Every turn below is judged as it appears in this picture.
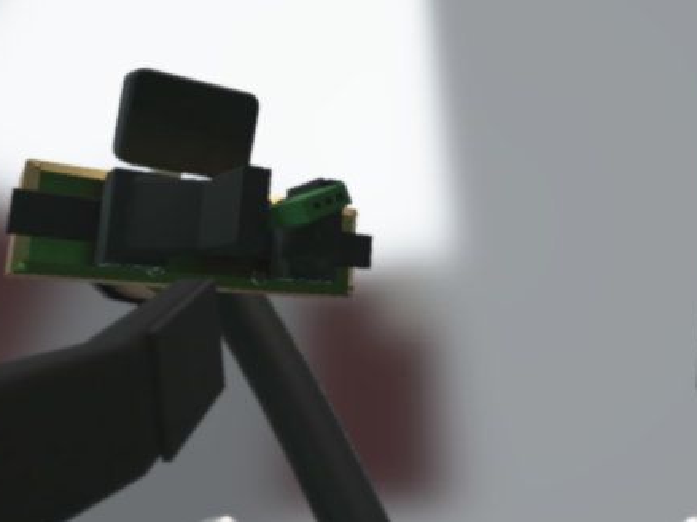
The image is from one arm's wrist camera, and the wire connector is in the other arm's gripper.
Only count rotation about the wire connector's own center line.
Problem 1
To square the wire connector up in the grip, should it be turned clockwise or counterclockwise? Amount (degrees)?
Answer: 28° clockwise
